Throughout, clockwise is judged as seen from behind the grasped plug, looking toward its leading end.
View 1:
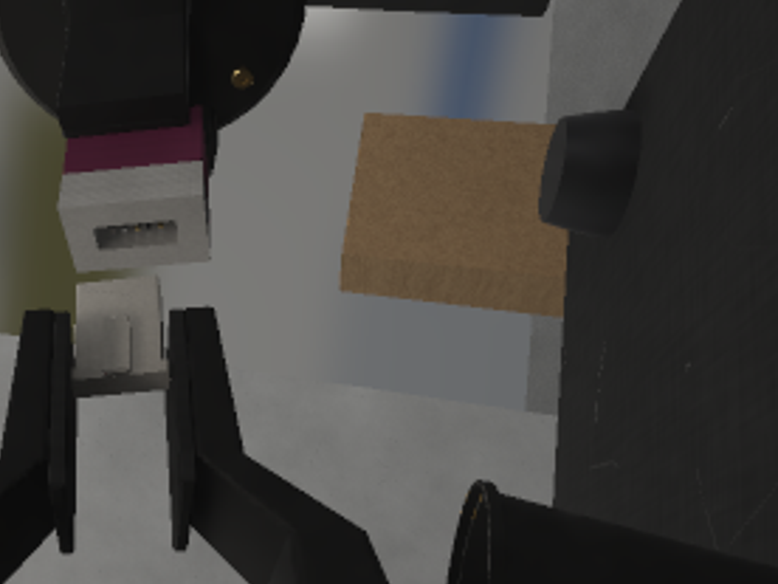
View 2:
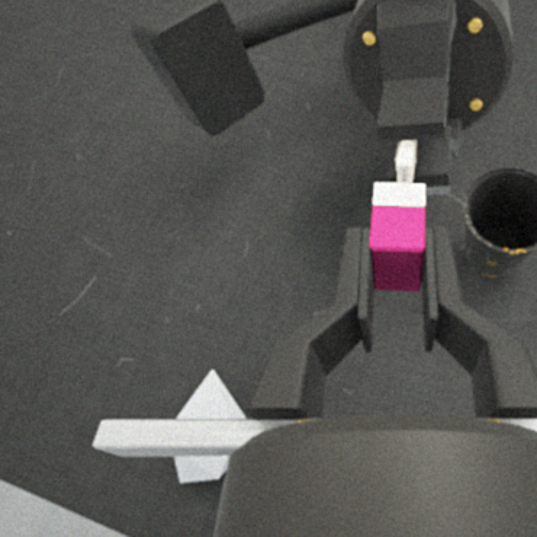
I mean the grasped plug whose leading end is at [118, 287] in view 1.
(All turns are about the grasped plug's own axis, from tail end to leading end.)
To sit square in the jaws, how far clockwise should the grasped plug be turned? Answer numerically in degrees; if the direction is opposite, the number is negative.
8.3
